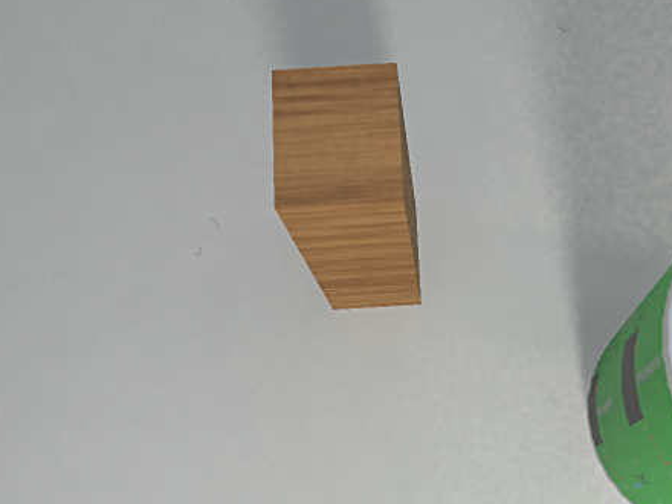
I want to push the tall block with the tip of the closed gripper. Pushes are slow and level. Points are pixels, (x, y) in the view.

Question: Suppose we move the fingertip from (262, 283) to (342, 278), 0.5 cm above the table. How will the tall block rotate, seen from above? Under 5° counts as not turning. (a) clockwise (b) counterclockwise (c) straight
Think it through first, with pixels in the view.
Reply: In the view, it goes mostly right.
The center of mass is at (359, 207). Projected to the push's height, it's at (373, 253).
The push's line passes below the center of mass.
Pushing right, below the center of mass, turns it counterclockwise.
Answer: b
